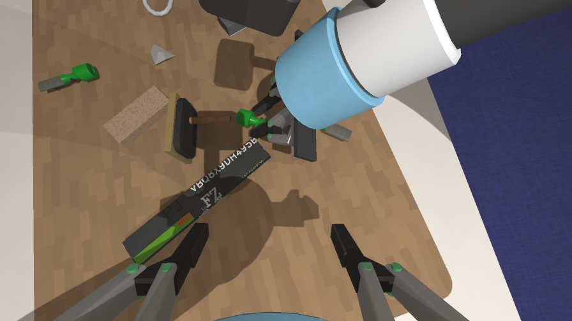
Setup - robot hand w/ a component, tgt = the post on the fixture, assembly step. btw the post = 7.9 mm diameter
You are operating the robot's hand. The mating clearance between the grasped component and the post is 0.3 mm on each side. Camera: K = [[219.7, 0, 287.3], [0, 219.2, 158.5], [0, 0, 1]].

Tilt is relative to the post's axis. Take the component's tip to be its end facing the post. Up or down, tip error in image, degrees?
Up 18°
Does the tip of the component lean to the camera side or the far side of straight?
It leans to the far side, by 8°.
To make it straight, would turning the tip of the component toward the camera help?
Yes
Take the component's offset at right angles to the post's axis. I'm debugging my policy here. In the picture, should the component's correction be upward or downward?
Downward
